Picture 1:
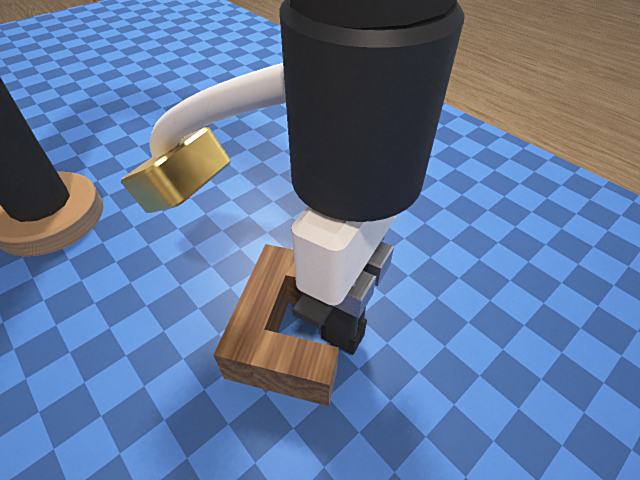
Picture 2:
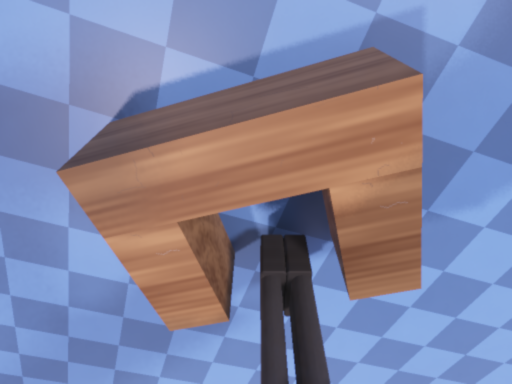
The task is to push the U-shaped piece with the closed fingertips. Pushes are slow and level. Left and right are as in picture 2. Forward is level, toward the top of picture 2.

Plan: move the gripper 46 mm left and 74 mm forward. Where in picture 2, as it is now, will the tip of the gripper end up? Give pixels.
[135, 70]

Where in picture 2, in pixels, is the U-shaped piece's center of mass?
[256, 190]

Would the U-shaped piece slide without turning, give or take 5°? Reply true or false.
false

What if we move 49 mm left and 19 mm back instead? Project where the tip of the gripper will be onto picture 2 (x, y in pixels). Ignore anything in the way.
[172, 287]

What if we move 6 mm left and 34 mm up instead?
[269, 330]

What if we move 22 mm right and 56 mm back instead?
[320, 335]
